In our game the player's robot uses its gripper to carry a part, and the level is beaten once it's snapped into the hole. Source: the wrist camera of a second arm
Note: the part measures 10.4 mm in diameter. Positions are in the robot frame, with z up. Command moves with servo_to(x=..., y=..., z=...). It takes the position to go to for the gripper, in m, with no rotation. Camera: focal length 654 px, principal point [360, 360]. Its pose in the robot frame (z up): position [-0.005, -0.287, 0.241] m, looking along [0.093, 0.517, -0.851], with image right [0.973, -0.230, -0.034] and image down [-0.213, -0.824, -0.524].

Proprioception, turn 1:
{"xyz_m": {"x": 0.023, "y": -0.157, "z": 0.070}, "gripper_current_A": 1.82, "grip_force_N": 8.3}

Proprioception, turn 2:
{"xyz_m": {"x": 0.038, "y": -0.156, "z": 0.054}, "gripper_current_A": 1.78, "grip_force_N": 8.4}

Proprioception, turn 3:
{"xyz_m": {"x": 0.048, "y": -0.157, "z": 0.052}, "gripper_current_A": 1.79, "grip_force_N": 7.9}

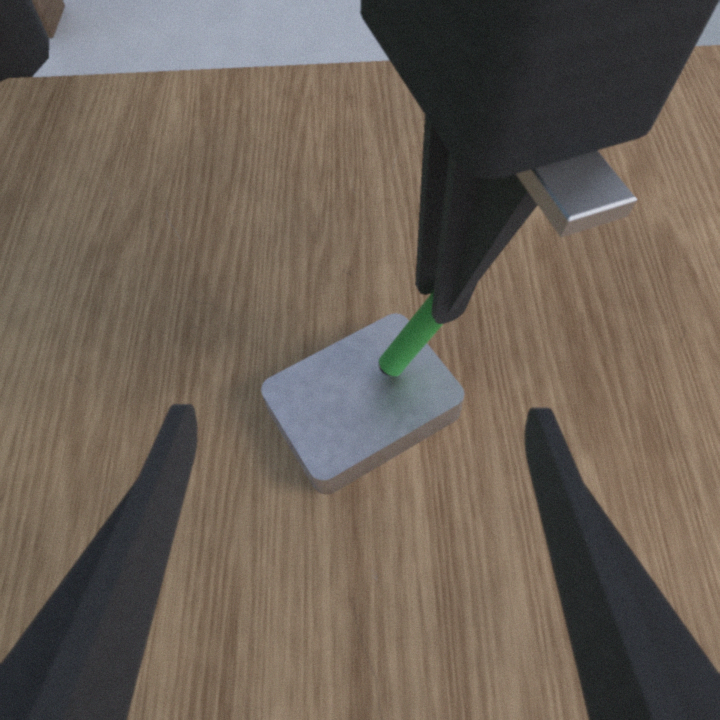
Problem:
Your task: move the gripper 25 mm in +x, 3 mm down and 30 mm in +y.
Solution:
servo_to(x=0.073, y=-0.127, z=0.049)
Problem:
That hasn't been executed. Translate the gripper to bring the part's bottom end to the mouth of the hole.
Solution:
servo_to(x=0.050, y=-0.153, z=0.046)
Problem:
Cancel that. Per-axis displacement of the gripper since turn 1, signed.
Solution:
{"x": 0.025, "y": 0.000, "z": -0.018}
